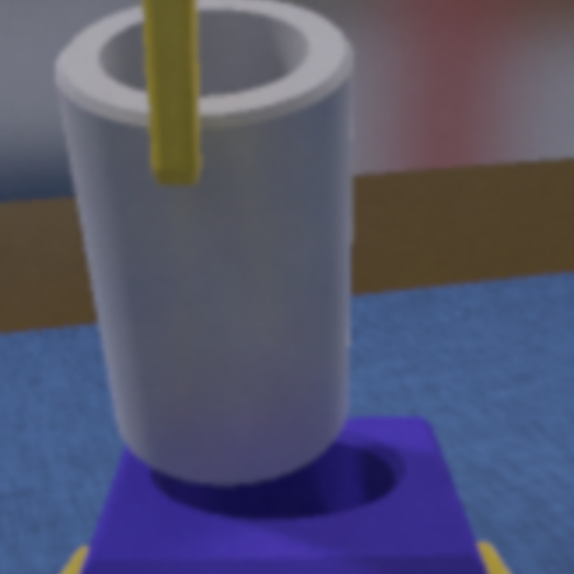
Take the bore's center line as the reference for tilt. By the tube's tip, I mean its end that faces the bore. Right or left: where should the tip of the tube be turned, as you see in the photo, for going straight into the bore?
left
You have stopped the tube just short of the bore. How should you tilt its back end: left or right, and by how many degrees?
Right, 2°
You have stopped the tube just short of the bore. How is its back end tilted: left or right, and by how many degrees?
Left, 2°
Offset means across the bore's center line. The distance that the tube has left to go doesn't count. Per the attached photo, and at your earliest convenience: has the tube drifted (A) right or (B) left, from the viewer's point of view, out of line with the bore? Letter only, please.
B
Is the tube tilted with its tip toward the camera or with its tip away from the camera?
It's tilted 22° with its tip away from the camera.
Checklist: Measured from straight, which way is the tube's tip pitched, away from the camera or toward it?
The tip is pitched 22° away from the camera.
